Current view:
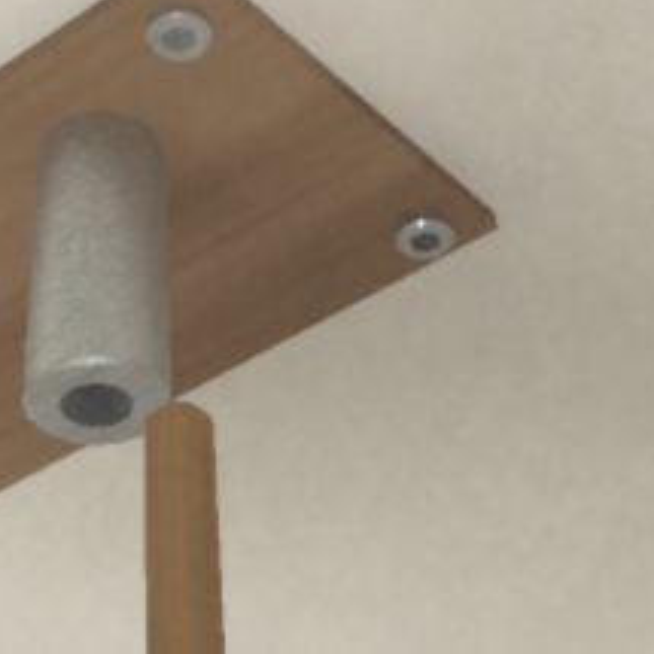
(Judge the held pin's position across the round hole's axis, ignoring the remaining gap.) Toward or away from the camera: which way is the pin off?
Toward the camera
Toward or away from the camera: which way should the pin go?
Away from the camera
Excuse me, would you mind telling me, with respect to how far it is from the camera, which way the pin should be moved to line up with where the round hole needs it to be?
Farther from the camera
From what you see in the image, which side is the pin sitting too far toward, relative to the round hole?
The right
